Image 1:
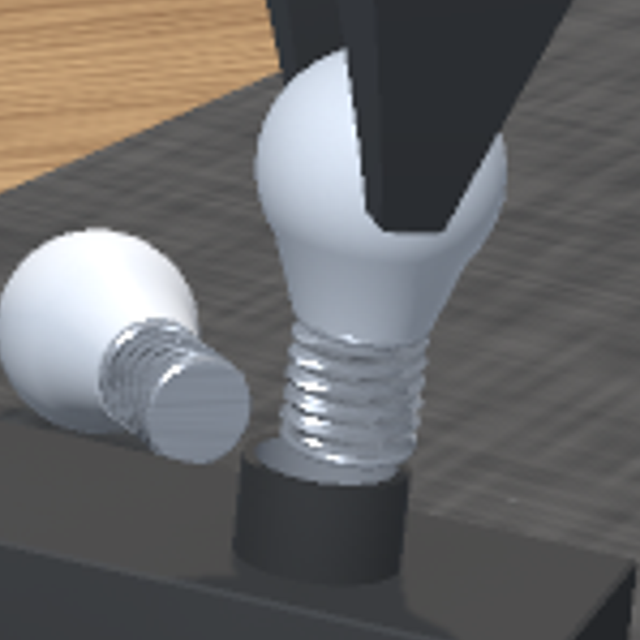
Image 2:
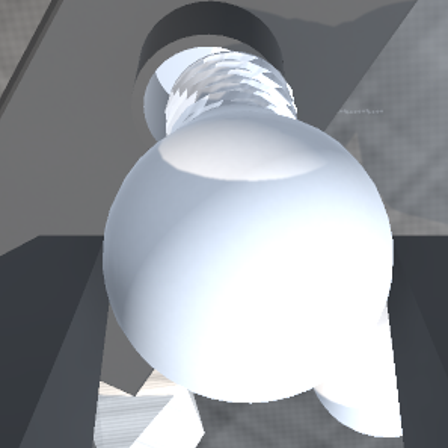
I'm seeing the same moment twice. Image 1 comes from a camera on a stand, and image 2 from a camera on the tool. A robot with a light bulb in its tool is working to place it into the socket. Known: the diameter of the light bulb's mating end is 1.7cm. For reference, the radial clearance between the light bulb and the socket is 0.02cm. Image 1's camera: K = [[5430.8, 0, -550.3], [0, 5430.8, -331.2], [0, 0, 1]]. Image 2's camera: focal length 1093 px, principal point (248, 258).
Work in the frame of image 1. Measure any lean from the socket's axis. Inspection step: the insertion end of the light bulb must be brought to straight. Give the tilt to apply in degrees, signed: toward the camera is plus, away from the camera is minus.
3.6°
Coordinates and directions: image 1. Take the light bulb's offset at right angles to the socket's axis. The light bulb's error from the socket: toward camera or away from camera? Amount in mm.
Toward camera, 2.4 mm.
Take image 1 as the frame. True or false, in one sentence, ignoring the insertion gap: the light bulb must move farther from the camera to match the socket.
True, it must move farther from the camera.
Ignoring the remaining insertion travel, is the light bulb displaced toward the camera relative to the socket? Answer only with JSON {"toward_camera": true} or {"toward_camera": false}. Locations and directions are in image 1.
{"toward_camera": true}
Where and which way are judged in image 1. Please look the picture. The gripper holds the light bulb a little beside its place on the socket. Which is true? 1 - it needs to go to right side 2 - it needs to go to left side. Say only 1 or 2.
2
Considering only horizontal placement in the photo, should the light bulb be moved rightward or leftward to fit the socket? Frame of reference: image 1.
It should be moved leftward.
